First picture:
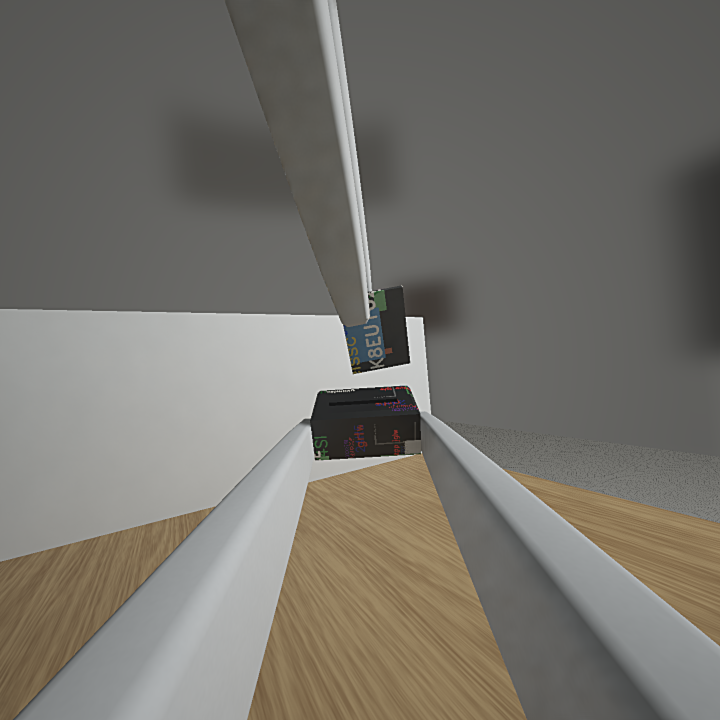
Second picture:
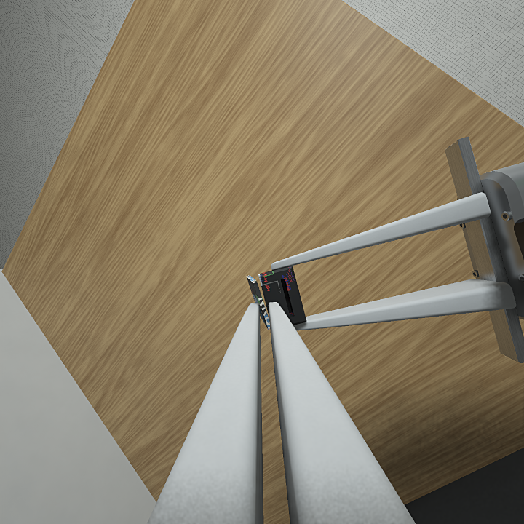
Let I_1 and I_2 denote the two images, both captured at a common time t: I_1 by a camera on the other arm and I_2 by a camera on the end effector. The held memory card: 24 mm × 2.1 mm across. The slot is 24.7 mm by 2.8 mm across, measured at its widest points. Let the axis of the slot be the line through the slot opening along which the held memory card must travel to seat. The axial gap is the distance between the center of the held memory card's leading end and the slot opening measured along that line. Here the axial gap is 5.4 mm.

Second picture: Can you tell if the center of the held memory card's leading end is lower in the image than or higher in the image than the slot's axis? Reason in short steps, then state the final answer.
Leading end at x=253, y=294, slot at x=287, y=298
Gap along the axis ≈ 5.4 mm
Pushed straight in, it lands at x=254, y=293
Its miss has a component of 5.0 px up in the image
Scale that way ≈ 1.58 px/mm
Offset = 5.0 / 1.58 = 3.2 mm
=> higher

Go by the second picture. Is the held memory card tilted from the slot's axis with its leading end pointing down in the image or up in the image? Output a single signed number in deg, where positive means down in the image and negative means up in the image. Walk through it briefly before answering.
Leading end at x=253, y=294
30 mm back along its center line: x=261, y=304
If it were straight, that would be at x=251, y=301
The difference has a component of 4.0 px down in the image
At about 2.07 px/mm, that's 4.0 / 2.07 = 1.9 mm
Its tail end leans asin(1.9 / 30) = 4° that way, so its leading end points up in the image
=> -4

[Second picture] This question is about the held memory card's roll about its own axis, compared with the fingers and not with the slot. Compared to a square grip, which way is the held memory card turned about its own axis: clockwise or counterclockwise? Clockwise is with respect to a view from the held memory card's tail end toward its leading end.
counterclockwise

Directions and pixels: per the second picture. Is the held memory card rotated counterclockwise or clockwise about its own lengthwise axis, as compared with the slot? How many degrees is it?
4 degrees counterclockwise

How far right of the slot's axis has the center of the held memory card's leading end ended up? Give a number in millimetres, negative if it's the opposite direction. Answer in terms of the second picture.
-21.2

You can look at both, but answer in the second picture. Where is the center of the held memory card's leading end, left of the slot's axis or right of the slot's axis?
left

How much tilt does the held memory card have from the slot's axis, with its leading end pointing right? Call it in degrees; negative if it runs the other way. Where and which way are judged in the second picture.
-9

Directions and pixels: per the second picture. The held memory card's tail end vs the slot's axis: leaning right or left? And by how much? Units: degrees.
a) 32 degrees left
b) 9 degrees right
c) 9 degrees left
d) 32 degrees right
b

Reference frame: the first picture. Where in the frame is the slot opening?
x=363, y=402

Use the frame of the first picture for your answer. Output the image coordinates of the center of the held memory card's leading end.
x=381, y=368

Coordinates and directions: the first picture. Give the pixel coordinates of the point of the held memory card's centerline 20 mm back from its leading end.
x=374, y=322

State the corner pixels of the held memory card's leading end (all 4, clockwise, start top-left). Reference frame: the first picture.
x=352, y=372, x=409, y=361, x=410, y=363, x=352, y=374

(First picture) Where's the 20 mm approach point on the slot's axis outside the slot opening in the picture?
x=359, y=348

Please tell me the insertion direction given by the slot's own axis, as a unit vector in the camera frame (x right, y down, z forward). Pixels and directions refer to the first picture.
[0.06, 0.95, 0.31]

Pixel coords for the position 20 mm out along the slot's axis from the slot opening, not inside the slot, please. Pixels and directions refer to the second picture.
x=291, y=302

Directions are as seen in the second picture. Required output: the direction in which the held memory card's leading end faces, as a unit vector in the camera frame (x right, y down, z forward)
[-0.16, -0.04, 0.99]

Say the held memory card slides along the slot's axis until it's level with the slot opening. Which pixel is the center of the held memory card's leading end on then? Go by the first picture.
x=381, y=380

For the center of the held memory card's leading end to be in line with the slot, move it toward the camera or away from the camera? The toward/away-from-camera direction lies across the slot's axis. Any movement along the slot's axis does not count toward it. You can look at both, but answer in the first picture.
toward

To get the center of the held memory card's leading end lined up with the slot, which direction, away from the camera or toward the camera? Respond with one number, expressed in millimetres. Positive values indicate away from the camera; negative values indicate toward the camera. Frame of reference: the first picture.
-20.1
